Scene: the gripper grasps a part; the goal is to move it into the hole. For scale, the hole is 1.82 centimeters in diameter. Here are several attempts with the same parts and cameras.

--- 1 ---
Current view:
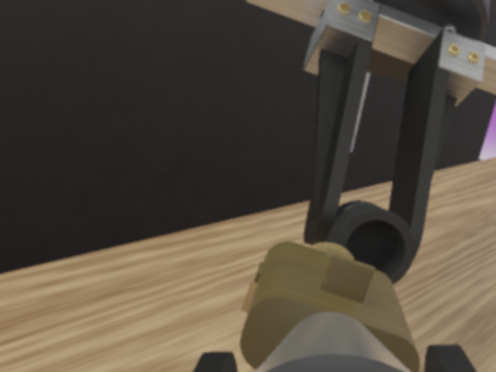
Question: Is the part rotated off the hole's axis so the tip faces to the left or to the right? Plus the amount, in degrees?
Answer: 10.0 degrees right
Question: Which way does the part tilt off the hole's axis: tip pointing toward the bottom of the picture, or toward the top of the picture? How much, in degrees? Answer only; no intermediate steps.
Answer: 4.3 degrees up
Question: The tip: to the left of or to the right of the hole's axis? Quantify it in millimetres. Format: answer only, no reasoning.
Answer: 15.7 mm left

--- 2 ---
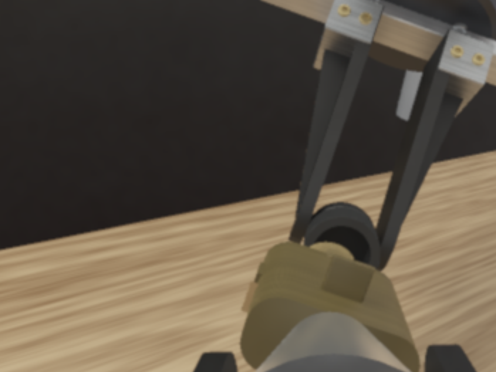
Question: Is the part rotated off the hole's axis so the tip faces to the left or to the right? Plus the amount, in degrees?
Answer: 1.1 degrees left
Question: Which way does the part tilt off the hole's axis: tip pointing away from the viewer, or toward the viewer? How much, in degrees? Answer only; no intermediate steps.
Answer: 0.0 degrees
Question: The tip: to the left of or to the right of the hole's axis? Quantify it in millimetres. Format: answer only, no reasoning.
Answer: 4.7 mm left

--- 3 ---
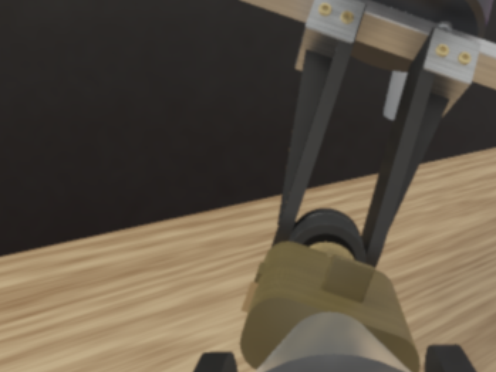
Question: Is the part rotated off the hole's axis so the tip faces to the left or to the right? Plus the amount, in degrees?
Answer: 0.0 degrees
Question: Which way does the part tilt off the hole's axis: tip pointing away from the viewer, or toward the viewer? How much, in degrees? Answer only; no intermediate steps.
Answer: 0.0 degrees
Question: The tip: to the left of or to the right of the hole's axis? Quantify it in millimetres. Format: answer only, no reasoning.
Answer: 0.0 mm

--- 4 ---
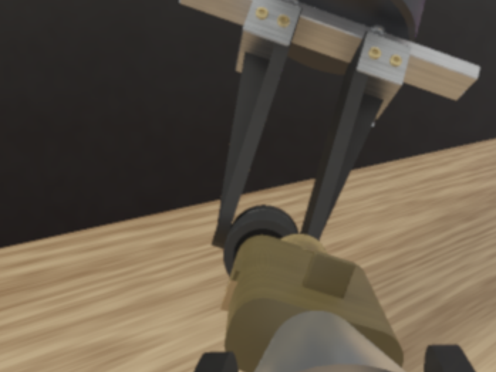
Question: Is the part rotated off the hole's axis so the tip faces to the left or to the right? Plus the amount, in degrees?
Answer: 1.8 degrees left
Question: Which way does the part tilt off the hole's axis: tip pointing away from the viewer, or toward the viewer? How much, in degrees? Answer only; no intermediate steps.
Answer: 2.8 degrees toward
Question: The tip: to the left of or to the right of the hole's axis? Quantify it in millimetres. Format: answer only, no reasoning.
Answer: 10.5 mm right

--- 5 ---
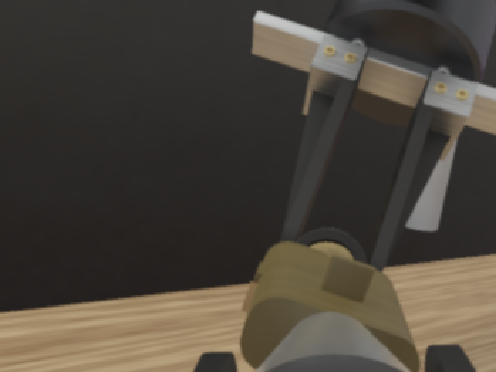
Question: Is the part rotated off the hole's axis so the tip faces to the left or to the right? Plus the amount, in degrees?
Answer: 1.9 degrees left
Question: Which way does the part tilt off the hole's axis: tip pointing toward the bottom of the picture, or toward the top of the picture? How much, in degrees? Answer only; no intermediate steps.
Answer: 13.3 degrees up
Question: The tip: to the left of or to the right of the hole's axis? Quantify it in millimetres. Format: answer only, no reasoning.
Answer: 0.1 mm right

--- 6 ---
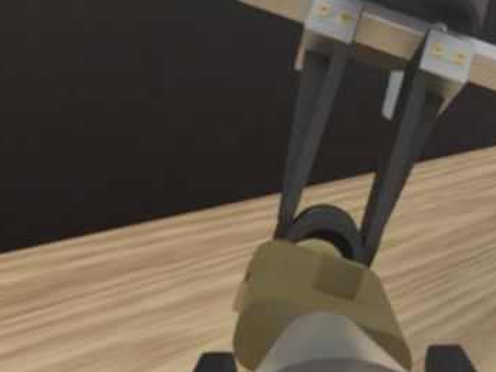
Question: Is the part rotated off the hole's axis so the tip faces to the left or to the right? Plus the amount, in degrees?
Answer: 2.3 degrees left
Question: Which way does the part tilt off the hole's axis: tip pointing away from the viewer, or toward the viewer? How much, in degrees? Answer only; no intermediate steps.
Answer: 0.8 degrees toward
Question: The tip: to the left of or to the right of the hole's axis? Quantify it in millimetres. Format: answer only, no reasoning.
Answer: 3.2 mm left

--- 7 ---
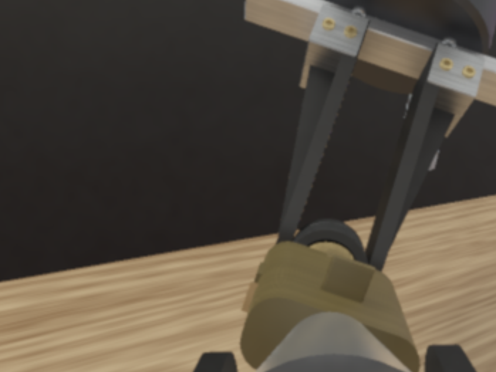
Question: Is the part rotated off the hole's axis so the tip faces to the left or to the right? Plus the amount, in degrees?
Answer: 1.5 degrees left
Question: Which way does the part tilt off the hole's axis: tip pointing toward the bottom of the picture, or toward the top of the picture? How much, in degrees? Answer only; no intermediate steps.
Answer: 5.6 degrees up
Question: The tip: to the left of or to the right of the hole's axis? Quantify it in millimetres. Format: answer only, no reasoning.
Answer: 0.0 mm
